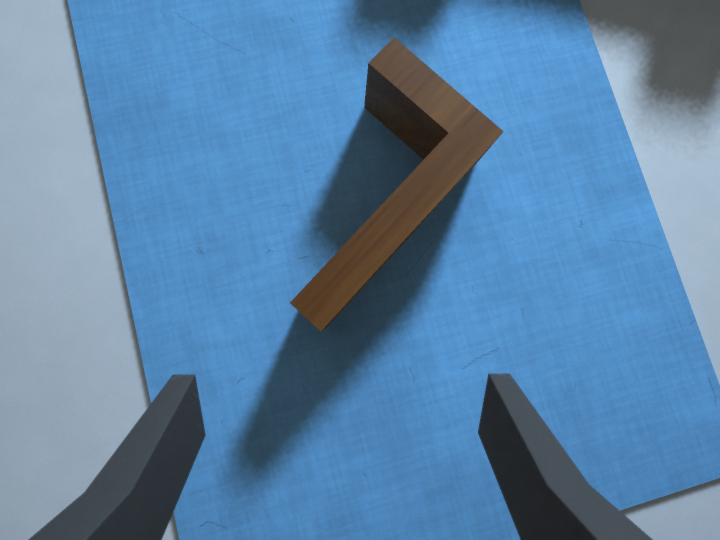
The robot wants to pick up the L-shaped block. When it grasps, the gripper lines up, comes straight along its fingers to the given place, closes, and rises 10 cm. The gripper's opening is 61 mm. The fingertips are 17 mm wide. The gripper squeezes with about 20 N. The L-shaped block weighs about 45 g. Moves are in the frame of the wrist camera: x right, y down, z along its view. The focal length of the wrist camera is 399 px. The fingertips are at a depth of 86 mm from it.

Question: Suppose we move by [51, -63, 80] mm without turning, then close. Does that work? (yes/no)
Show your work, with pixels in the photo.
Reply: Open fingertips: [400, 187] and [545, 189]
Their height above the table: 20 mm
Way in: a finger hits the L-shaped block at [405, 218].
Answer: no

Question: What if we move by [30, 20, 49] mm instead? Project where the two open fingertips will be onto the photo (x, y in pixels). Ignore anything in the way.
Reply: [347, 415] and [525, 413]

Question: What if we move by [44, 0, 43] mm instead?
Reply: [392, 360] and [577, 359]

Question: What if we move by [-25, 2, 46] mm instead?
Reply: [181, 363] and [367, 363]

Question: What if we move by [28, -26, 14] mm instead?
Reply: [334, 282] and [573, 283]

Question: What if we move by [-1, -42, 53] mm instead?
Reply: [258, 234] and [433, 235]

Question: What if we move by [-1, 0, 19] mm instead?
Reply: [224, 380] and [455, 379]
